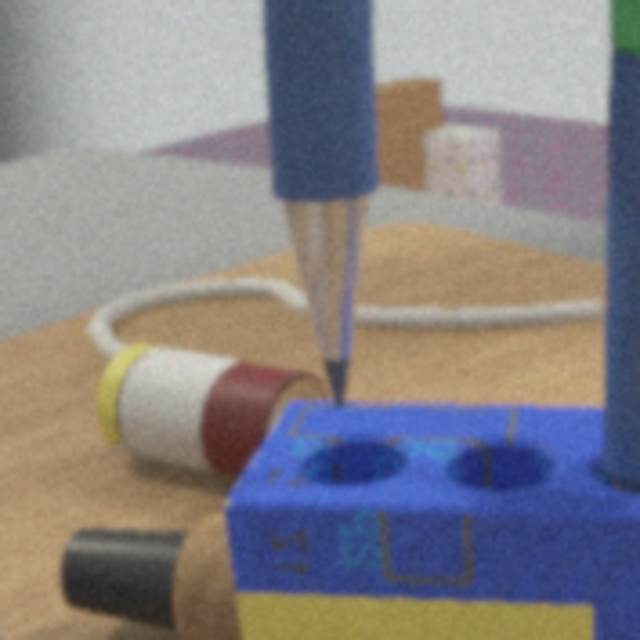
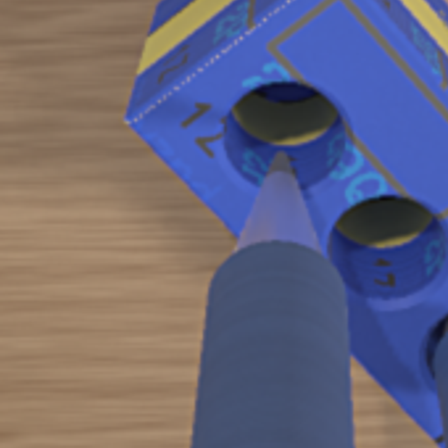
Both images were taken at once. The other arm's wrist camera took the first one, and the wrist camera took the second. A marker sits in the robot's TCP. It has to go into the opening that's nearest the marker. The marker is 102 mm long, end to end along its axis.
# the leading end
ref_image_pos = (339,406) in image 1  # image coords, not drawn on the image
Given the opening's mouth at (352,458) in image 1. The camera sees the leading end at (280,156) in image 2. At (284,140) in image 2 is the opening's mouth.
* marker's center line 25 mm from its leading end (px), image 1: (328,242)
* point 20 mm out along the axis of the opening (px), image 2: (281,217)
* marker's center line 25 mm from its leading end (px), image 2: (278,262)
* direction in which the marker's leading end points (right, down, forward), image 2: [-0.01, -0.33, 0.95]
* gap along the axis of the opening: 7.9 mm
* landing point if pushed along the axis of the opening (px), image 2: (282,128)
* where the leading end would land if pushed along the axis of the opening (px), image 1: (343,455)
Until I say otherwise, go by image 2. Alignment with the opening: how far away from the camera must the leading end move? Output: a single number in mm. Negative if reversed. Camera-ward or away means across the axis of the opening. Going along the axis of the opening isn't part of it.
+1.8
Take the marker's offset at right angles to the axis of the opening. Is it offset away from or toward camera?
Toward
